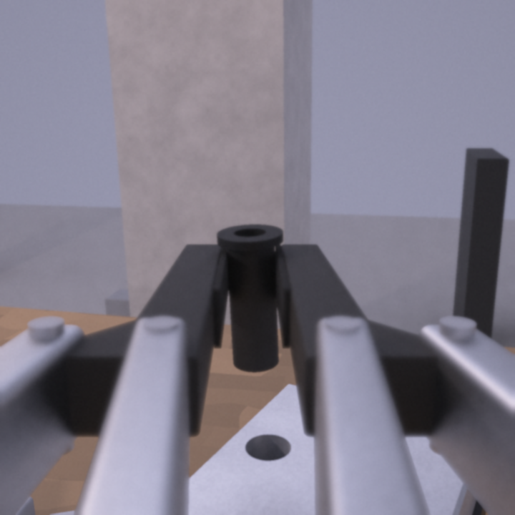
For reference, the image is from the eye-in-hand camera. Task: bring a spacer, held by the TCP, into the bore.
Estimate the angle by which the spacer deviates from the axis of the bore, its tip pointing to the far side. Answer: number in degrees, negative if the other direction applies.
2.2

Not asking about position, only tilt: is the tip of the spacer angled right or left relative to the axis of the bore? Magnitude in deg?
right, 1.5°

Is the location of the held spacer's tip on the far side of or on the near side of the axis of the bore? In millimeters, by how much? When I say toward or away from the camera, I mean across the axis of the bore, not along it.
near side, 0.5 mm

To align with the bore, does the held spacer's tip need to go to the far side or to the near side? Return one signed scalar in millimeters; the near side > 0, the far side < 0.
-0.5

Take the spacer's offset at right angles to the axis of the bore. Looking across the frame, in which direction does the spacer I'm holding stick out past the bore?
To the left.

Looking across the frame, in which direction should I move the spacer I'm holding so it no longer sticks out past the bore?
To the right.
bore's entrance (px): (268, 447)
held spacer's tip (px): (256, 361)
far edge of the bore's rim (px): (267, 434)
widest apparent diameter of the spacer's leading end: 46 px
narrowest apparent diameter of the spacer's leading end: 21 px
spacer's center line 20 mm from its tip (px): (252, 283)
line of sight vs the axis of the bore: 56.7°
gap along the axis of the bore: 23.9 mm
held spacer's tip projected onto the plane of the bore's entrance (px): (257, 448)
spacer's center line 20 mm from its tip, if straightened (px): (254, 282)
